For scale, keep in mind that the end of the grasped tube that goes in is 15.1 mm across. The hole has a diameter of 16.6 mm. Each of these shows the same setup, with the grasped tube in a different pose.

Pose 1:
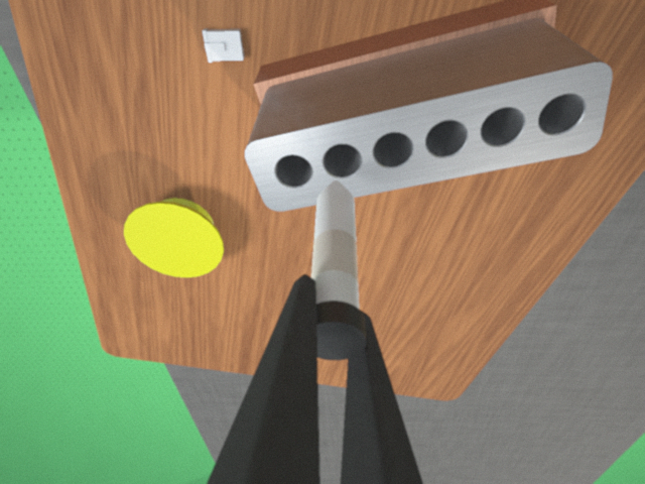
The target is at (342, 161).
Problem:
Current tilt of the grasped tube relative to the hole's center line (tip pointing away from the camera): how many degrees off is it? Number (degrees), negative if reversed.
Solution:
0
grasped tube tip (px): (335, 184)
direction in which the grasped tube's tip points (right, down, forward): [0.04, -0.66, 0.75]

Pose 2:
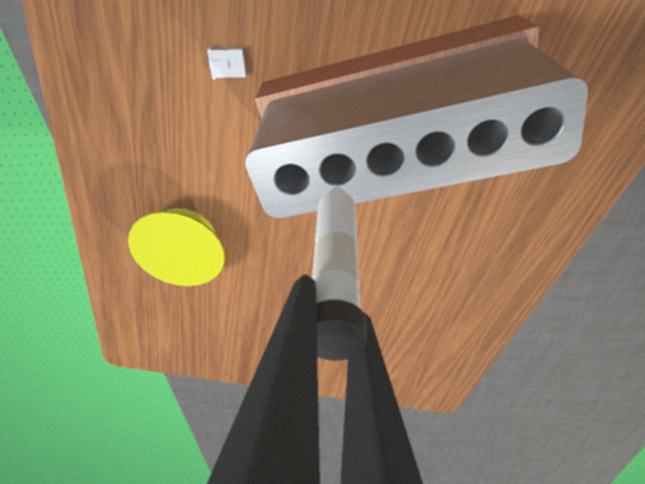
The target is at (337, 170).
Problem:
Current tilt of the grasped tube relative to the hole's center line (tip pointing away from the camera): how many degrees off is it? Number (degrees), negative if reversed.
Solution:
0
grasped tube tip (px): (337, 189)
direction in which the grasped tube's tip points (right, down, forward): [0.04, -0.63, 0.78]

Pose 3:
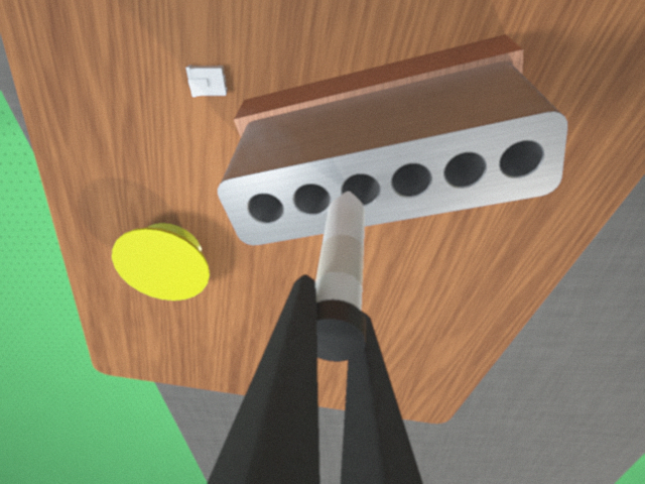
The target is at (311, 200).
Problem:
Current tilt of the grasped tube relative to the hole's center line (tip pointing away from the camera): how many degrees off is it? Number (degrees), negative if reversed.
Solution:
2
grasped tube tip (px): (348, 195)
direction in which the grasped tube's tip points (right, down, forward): [0.11, -0.60, 0.79]

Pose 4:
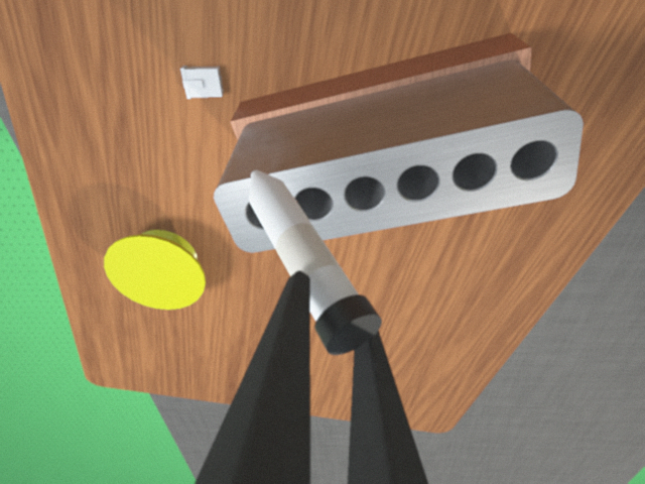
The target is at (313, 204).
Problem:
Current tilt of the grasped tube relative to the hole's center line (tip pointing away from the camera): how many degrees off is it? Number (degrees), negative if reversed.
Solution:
-3
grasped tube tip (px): (255, 174)
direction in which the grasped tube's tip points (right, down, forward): [-0.44, -0.67, 0.60]

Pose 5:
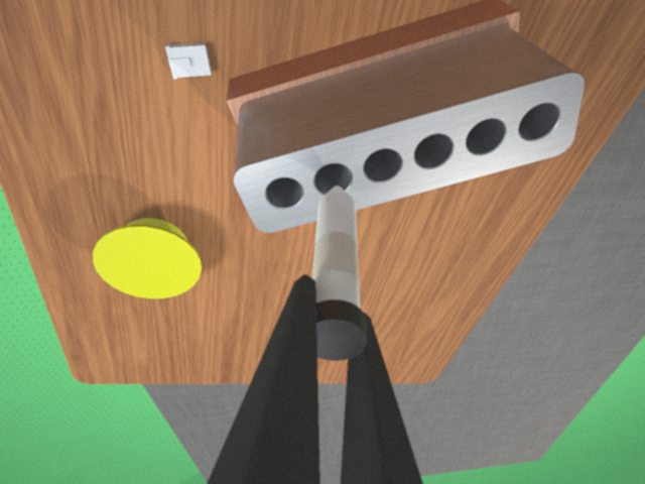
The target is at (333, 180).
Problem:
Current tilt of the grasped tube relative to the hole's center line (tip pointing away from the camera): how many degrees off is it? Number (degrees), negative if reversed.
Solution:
6
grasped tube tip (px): (337, 189)
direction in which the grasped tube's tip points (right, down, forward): [0.04, -0.63, 0.78]

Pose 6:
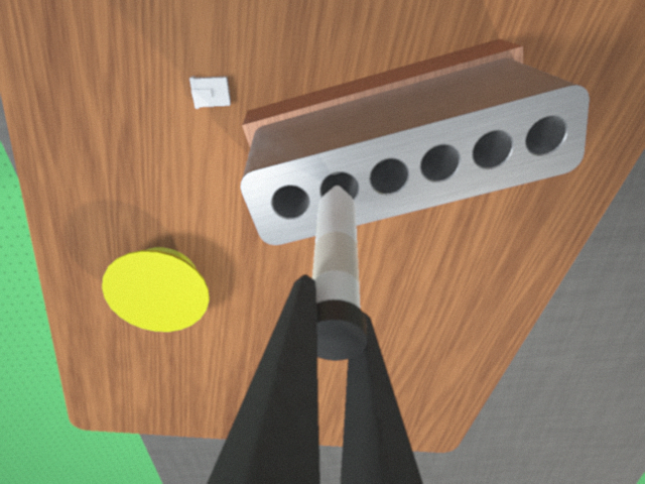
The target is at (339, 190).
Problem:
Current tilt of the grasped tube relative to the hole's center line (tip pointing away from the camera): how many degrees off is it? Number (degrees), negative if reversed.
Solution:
-5
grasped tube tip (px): (337, 189)
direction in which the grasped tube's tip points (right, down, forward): [0.04, -0.63, 0.78]

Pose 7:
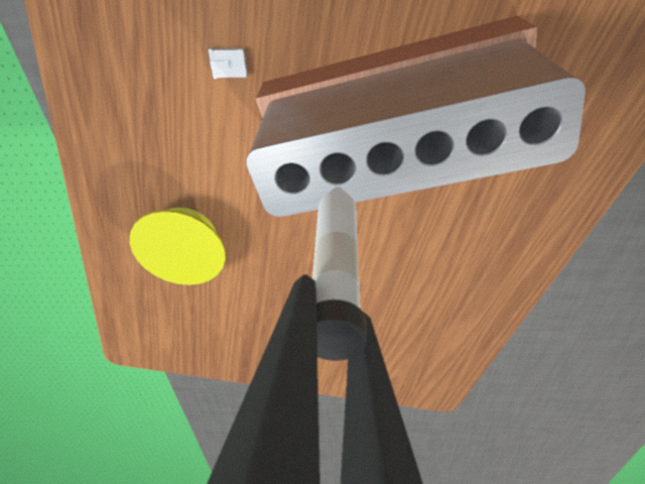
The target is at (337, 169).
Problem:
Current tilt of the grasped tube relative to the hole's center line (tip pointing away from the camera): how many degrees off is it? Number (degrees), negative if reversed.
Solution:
0
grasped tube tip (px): (337, 190)
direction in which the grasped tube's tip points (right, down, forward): [0.04, -0.62, 0.78]

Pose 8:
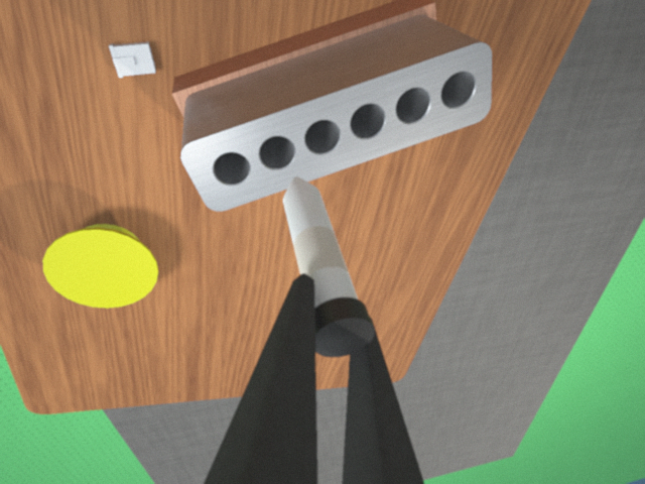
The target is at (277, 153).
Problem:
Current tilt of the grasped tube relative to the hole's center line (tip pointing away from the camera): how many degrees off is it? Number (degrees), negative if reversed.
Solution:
-3
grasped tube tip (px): (296, 180)
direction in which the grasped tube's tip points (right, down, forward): [-0.20, -0.66, 0.72]
